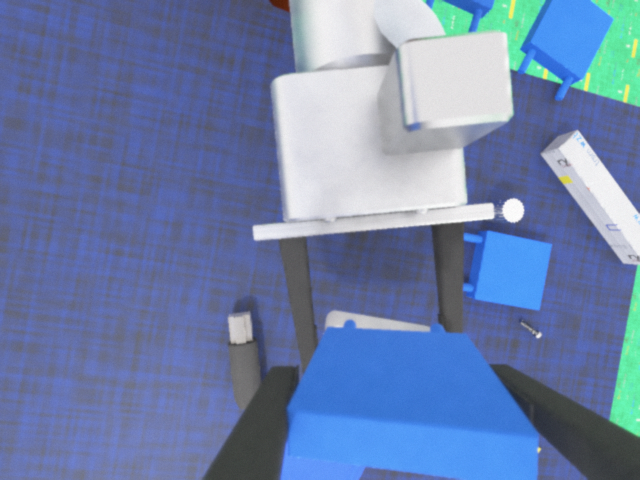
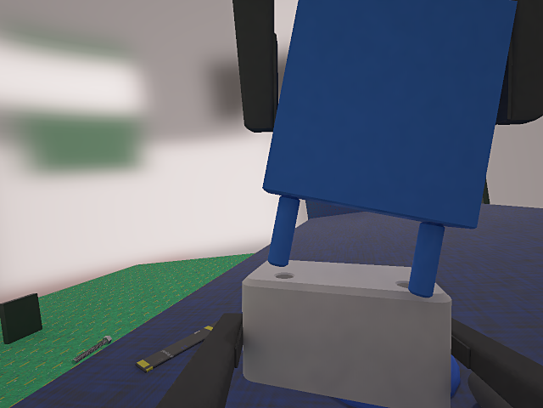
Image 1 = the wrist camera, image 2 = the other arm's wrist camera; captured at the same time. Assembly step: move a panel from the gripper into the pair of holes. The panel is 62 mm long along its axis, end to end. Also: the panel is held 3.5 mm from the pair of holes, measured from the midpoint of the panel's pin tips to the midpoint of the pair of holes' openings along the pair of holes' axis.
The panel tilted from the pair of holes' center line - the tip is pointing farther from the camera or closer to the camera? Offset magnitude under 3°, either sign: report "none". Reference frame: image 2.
closer
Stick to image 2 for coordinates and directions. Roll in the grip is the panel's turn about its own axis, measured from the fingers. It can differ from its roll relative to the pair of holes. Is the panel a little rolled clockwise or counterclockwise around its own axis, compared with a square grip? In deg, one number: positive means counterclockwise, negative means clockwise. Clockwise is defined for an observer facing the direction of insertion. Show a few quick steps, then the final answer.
Across its tip, its midline runs from (267, 262) to (430, 297)
Square in the fingers, that would run from (267, 262) to (430, 297)
So it's rolled about 0°
Answer: 0
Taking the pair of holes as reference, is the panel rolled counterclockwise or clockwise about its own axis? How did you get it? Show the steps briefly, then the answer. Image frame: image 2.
Across its tip, its midline runs from (267, 262) to (430, 297)
Matched to the pair of holes, that would run from (270, 260) to (436, 301)
So it's rolled about 10° counterclockwise
Answer: counterclockwise
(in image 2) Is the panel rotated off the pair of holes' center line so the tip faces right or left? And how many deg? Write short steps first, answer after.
Tip at (346, 279)
50 mm back along its center line: (387, 58)
If it were straight, that would be at (346, 49)
The difference has a component of 43.3 px right
At about 4.86 px/mm, that's 43.3 / 4.86 = 8.9 mm
Its rear end leans asin(8.9 / 50) = 10° that way, so its tip points left
Answer: 10° left
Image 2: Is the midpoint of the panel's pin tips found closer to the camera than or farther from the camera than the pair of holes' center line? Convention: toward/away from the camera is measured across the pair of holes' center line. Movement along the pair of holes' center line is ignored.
closer
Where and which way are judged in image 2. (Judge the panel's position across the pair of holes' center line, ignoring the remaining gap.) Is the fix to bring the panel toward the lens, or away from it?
Away from the lens, 11.0 mm.
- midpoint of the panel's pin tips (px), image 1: (392, 327)
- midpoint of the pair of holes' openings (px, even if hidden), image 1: (388, 353)
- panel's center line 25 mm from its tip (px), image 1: (395, 356)
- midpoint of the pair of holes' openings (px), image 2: (342, 279)
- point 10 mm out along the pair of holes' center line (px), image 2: (342, 241)
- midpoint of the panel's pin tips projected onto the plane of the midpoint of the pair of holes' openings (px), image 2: (346, 295)
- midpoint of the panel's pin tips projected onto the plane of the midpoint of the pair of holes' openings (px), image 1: (390, 324)
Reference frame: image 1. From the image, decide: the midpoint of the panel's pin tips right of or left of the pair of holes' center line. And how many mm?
0.8 mm right
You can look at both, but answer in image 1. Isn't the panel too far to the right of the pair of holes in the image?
Yes
